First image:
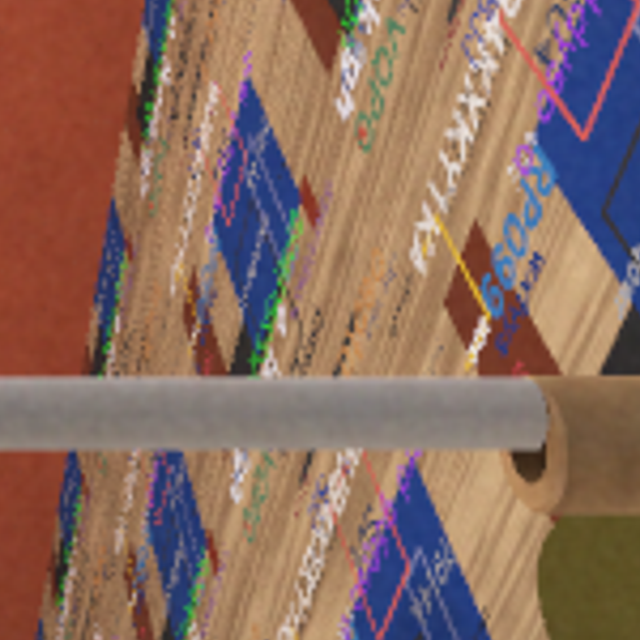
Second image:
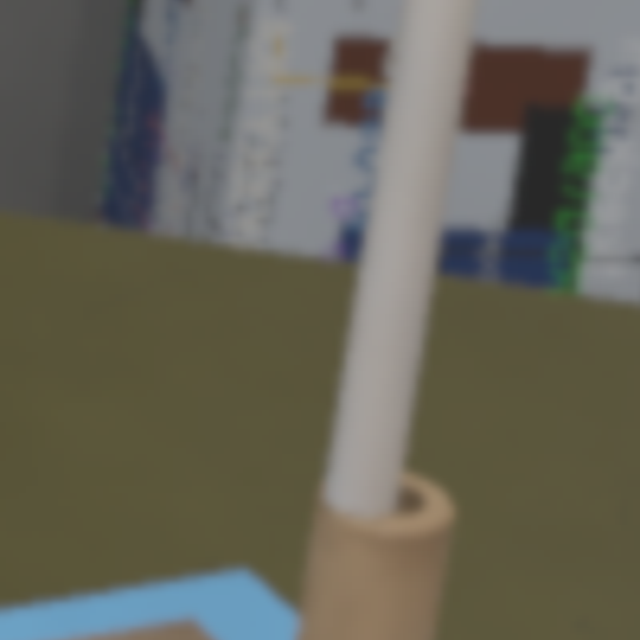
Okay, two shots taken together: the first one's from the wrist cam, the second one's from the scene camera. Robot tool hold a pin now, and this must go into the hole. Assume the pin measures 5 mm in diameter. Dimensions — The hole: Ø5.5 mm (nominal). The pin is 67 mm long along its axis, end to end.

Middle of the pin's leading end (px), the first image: (529, 414)
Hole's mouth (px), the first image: (527, 443)
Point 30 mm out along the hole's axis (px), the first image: (101, 443)
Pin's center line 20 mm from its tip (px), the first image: (243, 414)
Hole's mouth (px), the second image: (387, 497)
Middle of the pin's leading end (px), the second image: (360, 499)
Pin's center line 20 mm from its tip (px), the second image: (402, 234)
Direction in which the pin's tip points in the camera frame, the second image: [-0.14, 0.96, 0.26]
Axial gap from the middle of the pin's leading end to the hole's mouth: 0 mm
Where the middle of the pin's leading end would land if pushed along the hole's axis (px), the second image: (360, 501)
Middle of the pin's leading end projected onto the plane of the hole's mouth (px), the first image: (531, 414)
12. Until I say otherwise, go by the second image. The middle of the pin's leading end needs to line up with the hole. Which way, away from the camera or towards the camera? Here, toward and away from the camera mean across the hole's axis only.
Away
